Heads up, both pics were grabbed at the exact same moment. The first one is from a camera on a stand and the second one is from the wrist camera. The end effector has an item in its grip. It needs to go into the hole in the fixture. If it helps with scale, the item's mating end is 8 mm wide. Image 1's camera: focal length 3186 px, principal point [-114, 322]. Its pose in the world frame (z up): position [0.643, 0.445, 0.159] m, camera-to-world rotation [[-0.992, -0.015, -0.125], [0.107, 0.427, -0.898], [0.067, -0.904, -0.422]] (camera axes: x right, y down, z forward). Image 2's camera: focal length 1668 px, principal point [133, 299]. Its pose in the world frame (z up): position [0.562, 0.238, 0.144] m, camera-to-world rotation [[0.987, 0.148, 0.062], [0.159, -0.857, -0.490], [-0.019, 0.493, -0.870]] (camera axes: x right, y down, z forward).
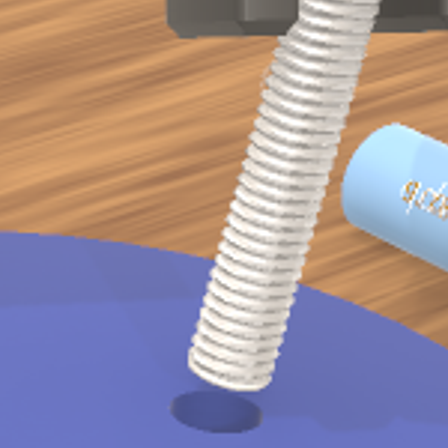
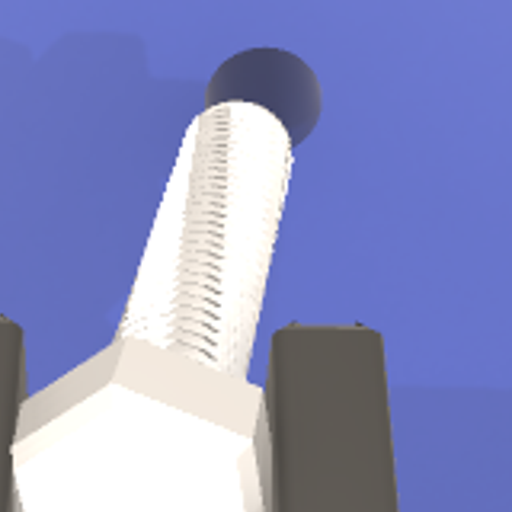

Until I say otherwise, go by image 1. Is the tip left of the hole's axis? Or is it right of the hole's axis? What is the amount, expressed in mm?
Right, 0.6 mm
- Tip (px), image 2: [238, 149]
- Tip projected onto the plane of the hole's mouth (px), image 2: [237, 135]
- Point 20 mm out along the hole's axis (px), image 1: [241, 209]
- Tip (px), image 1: [227, 372]
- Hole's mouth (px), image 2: [263, 102]
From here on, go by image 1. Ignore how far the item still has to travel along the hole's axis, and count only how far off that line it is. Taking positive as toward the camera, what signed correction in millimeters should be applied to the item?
+3.1 mm
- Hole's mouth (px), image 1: [216, 412]
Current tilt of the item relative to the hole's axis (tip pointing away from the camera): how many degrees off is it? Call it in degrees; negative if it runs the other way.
-2
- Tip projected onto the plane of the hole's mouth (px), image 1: [224, 398]
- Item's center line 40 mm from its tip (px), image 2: [152, 453]
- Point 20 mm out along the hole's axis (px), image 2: [278, 227]
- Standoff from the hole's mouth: 2.6 mm
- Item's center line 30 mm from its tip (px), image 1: [315, 68]
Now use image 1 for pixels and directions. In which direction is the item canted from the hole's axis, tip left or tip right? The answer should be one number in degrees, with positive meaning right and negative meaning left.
-8
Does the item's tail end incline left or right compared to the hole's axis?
Right
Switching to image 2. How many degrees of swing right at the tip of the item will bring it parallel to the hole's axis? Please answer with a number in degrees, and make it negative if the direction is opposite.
-8
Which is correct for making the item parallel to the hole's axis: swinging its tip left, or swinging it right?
Left
